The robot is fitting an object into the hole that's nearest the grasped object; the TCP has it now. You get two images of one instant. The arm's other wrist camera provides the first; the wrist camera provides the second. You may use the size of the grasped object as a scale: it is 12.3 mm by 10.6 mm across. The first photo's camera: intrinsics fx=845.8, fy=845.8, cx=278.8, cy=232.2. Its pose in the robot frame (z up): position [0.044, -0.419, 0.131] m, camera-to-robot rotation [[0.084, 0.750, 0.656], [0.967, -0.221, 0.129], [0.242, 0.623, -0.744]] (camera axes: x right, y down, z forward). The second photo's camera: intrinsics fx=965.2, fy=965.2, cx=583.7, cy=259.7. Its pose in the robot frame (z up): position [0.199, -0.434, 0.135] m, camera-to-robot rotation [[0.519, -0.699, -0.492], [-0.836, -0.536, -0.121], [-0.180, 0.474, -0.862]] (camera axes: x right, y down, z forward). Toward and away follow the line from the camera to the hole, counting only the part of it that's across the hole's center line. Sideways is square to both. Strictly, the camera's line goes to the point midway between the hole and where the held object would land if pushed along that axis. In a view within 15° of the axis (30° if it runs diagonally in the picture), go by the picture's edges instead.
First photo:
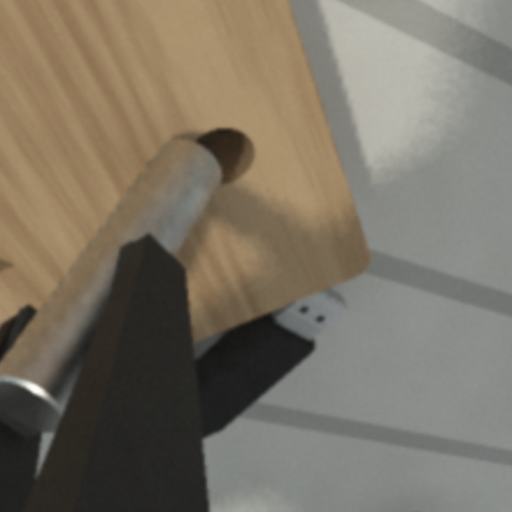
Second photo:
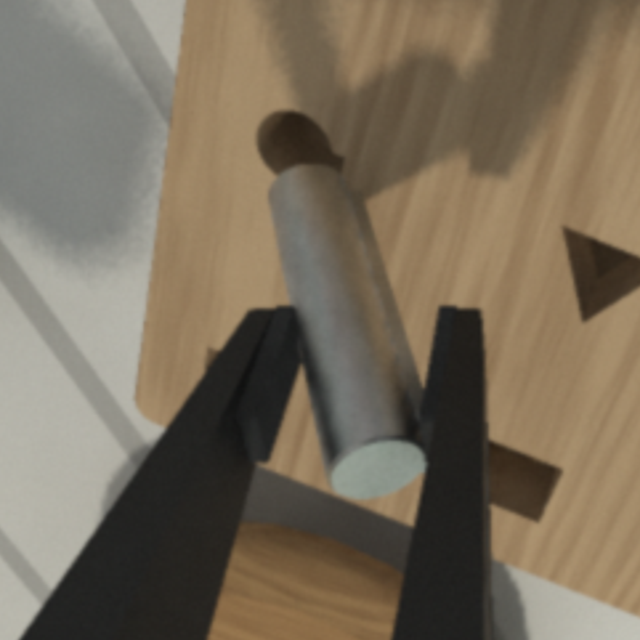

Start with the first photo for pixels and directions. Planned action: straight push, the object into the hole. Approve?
No. Swing the object's back end 35° right, pivoting on its leading end. Shift the object 5 mm right and 3 mm farther from the camera. Then slide it straight in.
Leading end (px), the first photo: (191, 165)
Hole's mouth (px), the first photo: (221, 157)
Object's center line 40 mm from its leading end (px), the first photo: (56, 363)
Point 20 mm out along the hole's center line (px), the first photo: (247, 234)
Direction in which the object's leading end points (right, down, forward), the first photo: [0.35, -0.67, 0.66]
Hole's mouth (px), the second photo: (294, 147)
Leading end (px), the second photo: (307, 193)
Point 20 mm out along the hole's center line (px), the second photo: (221, 210)
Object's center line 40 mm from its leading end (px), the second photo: (365, 420)
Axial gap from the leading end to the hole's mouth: 4 mm
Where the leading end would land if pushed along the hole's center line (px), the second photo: (319, 181)
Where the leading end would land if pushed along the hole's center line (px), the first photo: (187, 151)
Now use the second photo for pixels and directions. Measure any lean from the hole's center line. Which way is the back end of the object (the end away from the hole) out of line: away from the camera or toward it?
Toward it
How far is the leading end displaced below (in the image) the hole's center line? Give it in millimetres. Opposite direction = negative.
6
